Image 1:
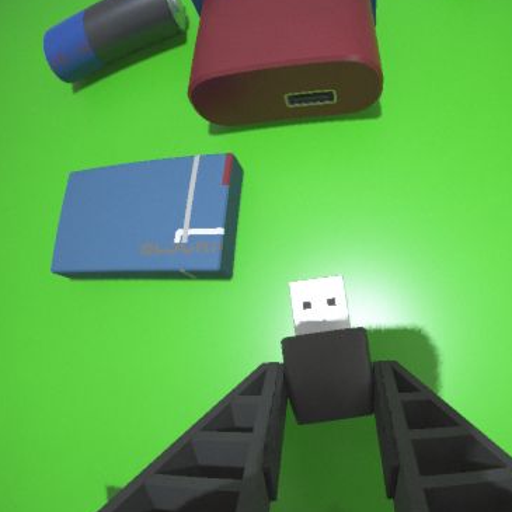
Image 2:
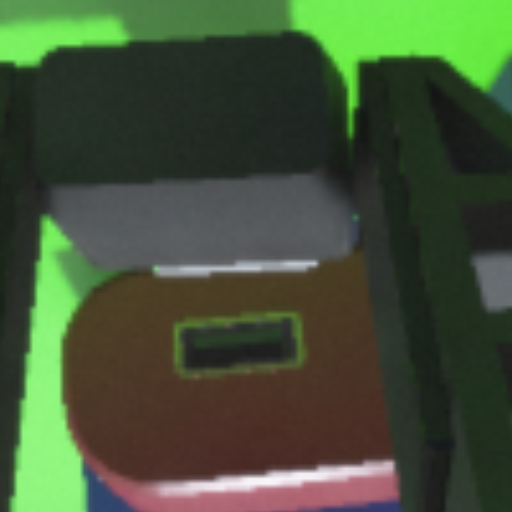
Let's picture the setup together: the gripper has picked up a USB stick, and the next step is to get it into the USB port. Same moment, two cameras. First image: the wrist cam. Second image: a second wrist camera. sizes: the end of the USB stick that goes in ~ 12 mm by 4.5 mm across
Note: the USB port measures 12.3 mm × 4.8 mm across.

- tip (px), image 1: (315, 280)
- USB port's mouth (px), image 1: (310, 98)
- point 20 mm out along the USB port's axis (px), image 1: (313, 161)
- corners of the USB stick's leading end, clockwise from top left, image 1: (288, 281), (343, 274), (342, 278), (290, 286)
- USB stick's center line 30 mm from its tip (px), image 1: (334, 415)
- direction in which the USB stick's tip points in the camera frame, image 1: [-0.14, -0.98, 0.12]
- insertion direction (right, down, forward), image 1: [-0.05, -0.99, 0.11]
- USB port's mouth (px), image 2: (238, 344)
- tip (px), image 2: (236, 242)
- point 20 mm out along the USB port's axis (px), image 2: (235, 305)
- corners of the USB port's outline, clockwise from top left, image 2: (179, 328), (293, 317), (298, 360), (183, 372)
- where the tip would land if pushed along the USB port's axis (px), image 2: (244, 363)
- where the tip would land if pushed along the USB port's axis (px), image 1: (308, 94)

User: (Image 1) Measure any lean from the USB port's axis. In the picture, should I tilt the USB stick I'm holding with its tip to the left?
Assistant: No

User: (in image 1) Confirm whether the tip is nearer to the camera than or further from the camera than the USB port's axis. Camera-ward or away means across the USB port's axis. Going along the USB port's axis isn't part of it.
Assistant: nearer

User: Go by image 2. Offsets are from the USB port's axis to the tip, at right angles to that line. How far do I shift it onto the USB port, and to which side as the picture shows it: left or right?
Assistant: 1 mm to the left

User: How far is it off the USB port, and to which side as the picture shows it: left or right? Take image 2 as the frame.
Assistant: 1 mm to the right

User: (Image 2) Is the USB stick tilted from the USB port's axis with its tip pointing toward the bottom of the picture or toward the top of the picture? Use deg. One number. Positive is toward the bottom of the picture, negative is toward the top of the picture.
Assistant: -1
